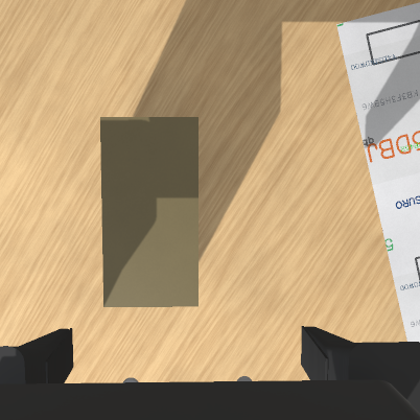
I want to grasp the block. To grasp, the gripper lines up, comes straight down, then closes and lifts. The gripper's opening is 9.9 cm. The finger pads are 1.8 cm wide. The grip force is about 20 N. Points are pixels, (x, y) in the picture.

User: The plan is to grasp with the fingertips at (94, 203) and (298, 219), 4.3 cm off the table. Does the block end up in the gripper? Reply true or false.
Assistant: true
